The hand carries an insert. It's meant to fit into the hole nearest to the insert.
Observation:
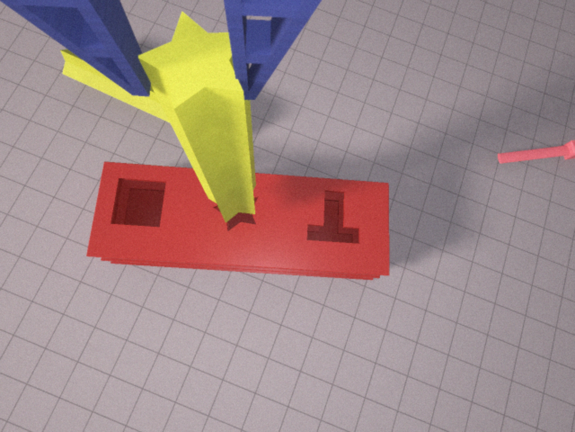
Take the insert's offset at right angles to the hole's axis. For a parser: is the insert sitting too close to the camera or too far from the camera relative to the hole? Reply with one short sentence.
It is too far from the camera.
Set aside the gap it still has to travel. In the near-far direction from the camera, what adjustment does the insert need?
Move it nearer the camera.
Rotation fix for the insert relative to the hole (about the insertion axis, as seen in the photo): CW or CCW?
CW
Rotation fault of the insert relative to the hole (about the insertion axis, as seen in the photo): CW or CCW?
CCW
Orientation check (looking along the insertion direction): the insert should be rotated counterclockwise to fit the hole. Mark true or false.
False
